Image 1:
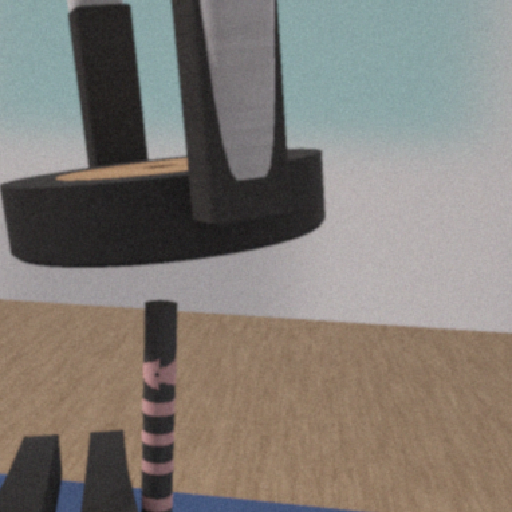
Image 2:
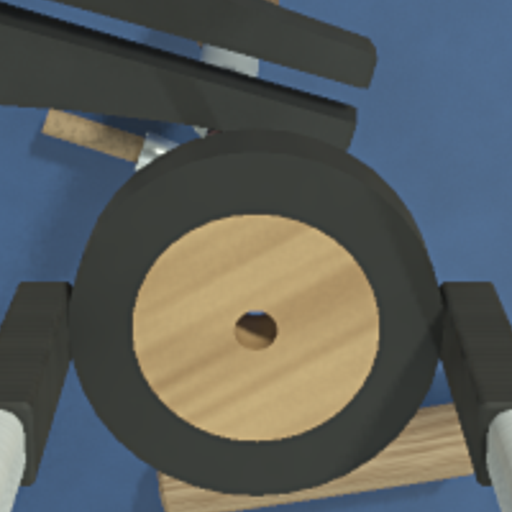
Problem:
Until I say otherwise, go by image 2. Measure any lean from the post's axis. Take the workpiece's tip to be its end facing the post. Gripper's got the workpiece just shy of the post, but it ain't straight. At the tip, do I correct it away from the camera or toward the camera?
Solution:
Toward
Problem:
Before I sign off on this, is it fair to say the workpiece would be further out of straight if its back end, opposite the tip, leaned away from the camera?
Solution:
No
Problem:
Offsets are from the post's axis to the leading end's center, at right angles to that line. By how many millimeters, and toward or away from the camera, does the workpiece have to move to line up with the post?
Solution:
2.9 mm toward the camera.
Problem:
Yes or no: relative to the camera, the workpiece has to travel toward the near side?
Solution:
Yes
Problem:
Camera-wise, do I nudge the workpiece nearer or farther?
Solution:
nearer
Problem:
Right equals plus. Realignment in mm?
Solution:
-7.9 mm
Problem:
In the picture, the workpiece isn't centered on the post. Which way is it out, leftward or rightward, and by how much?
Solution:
Rightward, 7.9 mm
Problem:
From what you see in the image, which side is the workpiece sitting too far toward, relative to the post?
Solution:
The right
